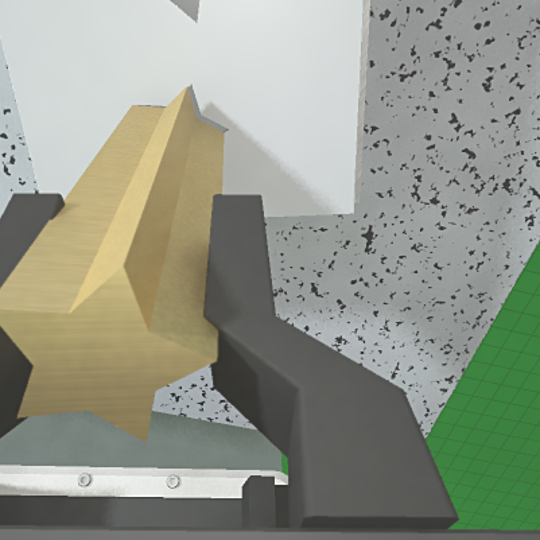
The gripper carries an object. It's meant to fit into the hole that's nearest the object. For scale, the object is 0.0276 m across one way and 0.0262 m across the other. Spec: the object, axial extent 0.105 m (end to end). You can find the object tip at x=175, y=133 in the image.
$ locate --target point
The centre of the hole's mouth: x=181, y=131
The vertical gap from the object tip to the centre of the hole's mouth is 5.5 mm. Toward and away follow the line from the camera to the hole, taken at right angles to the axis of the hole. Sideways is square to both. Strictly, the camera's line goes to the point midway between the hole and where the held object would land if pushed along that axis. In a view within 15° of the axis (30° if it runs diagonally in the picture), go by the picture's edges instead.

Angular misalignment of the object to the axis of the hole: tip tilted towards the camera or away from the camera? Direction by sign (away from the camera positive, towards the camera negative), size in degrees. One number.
1

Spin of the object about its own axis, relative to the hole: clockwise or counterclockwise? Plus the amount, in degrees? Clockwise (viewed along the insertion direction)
clockwise, 3°

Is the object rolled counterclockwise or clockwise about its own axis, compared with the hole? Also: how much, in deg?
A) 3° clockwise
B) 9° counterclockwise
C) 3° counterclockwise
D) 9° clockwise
A

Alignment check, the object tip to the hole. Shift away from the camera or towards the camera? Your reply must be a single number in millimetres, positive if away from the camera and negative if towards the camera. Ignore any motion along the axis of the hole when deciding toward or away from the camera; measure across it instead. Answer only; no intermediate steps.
0.3

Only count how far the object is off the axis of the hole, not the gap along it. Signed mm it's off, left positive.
1.4 mm

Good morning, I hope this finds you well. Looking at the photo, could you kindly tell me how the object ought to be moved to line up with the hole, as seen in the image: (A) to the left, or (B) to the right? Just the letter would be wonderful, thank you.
B

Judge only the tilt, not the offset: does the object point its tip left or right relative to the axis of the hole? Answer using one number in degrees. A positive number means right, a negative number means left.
-2

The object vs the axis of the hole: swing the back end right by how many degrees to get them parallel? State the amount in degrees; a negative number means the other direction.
-2
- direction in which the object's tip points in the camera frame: [-0.05, -0.47, 0.88]
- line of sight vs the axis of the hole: 17°
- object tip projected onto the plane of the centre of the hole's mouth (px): x=177, y=128
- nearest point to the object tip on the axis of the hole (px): x=179, y=136
